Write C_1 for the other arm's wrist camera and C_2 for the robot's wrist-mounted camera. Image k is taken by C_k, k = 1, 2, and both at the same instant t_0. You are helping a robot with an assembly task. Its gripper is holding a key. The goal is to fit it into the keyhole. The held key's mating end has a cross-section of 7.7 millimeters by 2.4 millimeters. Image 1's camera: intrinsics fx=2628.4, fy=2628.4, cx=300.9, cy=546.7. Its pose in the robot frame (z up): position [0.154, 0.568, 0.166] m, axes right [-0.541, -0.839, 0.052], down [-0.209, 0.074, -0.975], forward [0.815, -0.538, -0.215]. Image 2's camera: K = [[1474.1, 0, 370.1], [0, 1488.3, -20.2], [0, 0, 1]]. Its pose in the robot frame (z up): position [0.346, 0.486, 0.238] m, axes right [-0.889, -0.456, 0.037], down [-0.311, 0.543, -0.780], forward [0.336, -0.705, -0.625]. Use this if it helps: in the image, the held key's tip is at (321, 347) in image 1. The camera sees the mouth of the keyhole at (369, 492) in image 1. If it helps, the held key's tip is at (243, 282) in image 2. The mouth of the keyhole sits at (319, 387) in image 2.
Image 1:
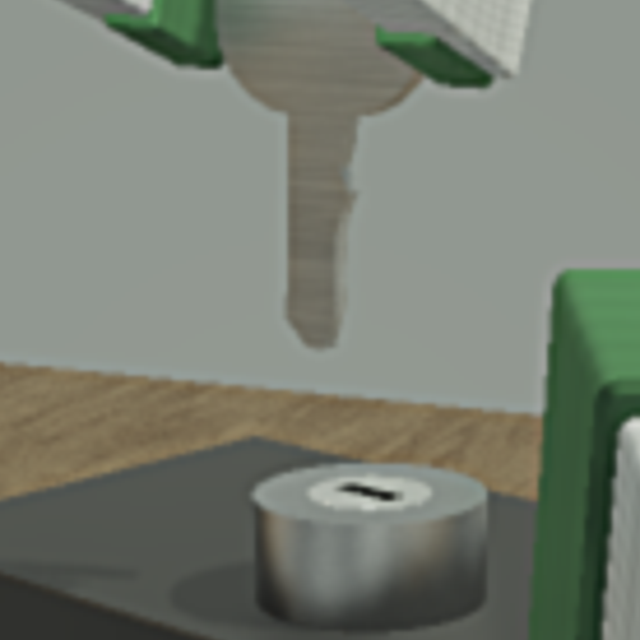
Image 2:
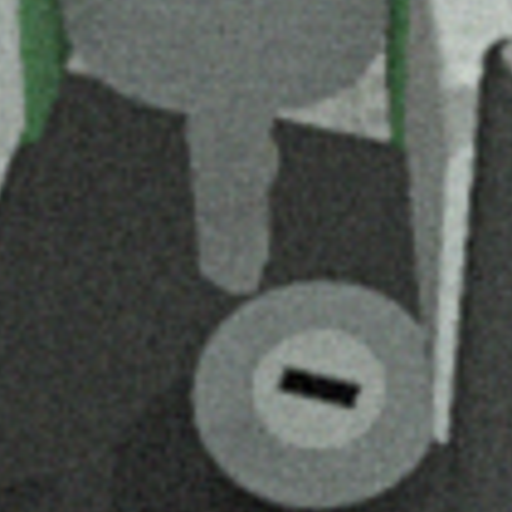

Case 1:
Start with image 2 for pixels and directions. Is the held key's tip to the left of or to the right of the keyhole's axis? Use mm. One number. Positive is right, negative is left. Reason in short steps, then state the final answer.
Tip at (243, 282), keyhole at (319, 387)
Gap along the axis ≈ 15.3 mm
Pushed straight in, it lands at (250, 367)
Its miss has a component of 67.7 px left
Scale that way ≈ 9.63 px/mm
Offset = 67.7 / 9.63 = 7.0 mm
So: -7.0
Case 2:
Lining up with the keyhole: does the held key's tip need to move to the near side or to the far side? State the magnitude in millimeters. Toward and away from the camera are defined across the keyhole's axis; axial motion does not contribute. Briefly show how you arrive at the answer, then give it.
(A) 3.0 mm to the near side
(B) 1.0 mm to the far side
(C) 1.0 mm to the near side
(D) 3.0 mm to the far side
Image 2: tip at (243, 282), keyhole at (319, 387)
Image 1: tip at (321, 347), keyhole at (369, 492)
Let g be the gap along the axis, d the offset away from image 2's camera, and s the offset to the right in image 2
s ≈ -7.0 mm
In image 2 it looks 10.1 mm out along the axis: 0.51 g + 0.86 d + 0.04 s = 10.1
In image 1 it looks 16.2 mm out along the axis: 0.97 g + 0.24 d - 0.1 s = 16.2
Solving: g = 15.2 mm, d = 3.0 mm
So: A
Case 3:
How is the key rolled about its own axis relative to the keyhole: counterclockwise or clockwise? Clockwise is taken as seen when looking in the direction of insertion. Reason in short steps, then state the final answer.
Across its tip, its midline runs from (231, 282) to (255, 282)
Matched to the keyhole, that would run from (231, 279) to (254, 285)
So it's rolled about 16° counterclockwise
So: Counterclockwise
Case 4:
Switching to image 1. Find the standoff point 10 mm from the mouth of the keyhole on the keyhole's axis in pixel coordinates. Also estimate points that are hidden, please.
(369, 404)
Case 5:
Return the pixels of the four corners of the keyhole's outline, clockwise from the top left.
(332, 488), (352, 483), (407, 496), (387, 502)
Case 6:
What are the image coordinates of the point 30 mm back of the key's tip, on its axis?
(325, 75)
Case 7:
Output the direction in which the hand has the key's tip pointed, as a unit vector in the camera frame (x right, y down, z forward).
[-0.01, 0.97, 0.25]
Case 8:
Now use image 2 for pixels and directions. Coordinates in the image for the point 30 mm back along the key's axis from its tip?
(230, 61)
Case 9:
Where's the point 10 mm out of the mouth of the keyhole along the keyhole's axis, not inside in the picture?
(317, 333)
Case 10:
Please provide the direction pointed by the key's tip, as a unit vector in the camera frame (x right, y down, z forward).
[-0.02, 0.75, 0.66]
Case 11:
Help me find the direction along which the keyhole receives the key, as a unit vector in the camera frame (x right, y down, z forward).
[-0.01, 0.72, 0.69]
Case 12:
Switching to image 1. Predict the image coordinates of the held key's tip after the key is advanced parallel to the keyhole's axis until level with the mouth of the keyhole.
(323, 480)
